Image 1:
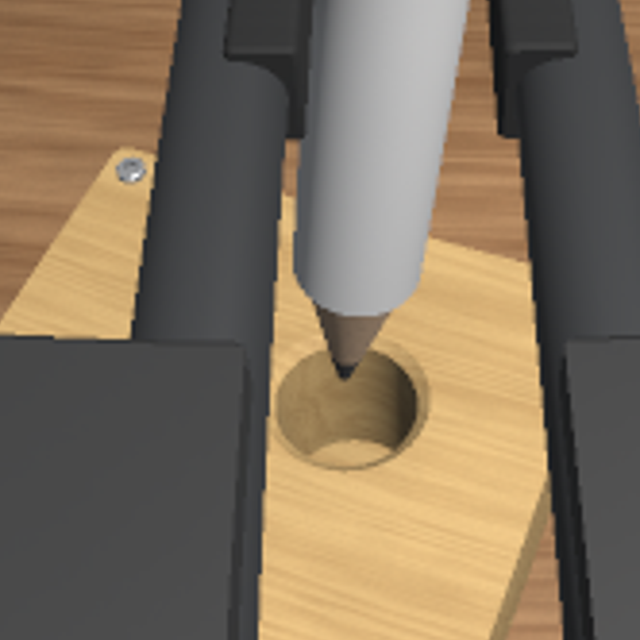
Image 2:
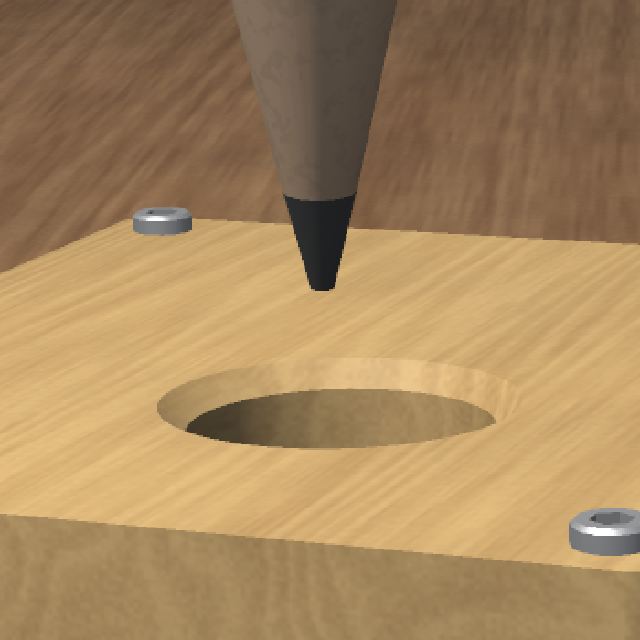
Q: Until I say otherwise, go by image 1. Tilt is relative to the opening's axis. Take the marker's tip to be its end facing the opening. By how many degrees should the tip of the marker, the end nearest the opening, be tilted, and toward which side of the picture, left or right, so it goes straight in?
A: 6° to the right
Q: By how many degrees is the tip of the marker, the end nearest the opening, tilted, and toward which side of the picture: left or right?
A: 6° to the left
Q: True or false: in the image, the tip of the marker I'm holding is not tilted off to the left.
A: False
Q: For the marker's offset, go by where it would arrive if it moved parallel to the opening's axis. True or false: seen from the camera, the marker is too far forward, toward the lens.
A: True
